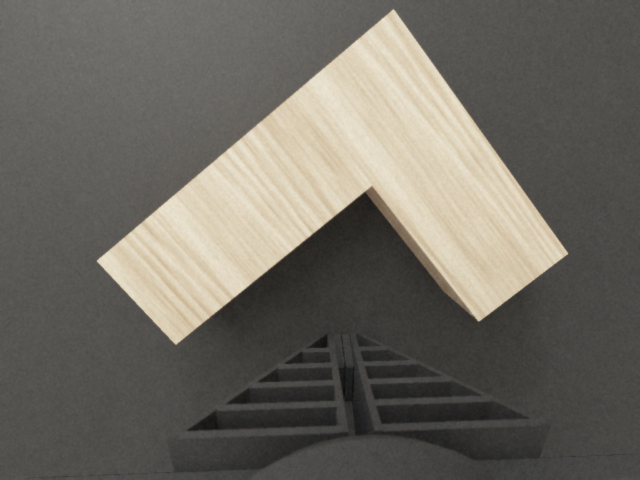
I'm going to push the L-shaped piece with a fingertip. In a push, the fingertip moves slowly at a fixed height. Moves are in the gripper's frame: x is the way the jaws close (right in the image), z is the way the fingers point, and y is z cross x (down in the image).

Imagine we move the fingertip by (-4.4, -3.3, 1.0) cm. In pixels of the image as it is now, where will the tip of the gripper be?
(190, 243)

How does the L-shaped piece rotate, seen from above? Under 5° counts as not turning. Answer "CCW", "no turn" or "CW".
CW
